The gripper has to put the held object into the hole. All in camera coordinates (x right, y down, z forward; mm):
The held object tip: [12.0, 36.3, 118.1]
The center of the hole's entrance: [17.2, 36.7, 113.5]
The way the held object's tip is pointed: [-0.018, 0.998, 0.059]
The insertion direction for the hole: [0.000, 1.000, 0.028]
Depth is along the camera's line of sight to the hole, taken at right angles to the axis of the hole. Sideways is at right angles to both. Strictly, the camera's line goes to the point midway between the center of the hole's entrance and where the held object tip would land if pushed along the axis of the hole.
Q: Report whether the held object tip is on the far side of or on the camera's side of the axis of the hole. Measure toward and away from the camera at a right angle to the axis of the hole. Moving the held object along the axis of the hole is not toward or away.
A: far side

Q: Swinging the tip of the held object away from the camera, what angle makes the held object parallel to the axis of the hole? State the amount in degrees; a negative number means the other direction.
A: -2

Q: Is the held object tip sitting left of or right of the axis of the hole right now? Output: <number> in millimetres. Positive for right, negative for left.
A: -5.7

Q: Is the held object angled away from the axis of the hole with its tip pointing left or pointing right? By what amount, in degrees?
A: left, 1°
